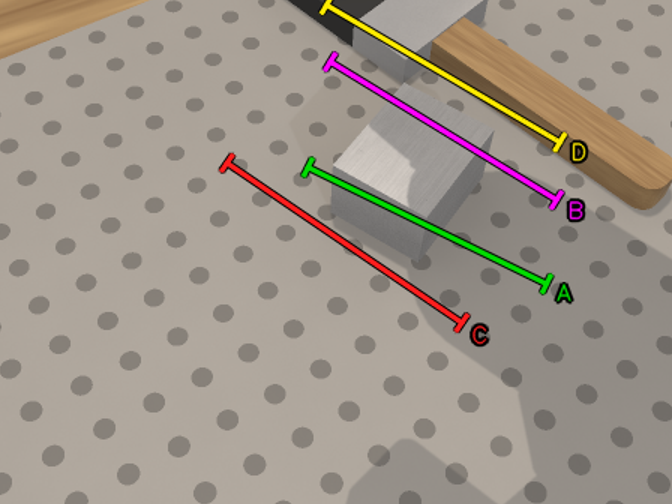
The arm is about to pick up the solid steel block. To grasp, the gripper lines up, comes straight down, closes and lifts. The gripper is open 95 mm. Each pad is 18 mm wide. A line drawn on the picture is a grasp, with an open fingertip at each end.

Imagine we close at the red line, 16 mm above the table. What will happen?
The fingers miss it, and close on air.
